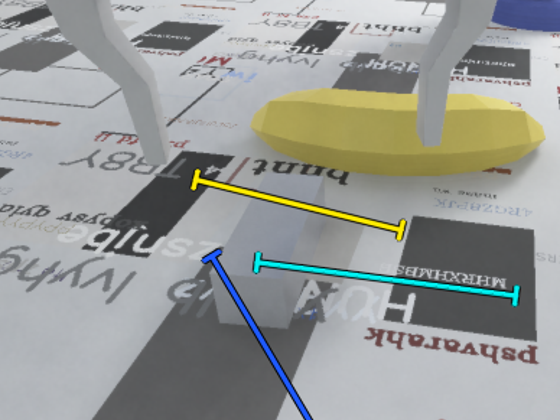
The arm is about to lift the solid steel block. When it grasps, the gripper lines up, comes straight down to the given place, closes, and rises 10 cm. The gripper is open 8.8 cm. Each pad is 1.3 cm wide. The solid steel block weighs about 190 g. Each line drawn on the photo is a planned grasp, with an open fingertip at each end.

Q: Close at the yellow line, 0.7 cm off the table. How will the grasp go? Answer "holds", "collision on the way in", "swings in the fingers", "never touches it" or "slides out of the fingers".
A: holds
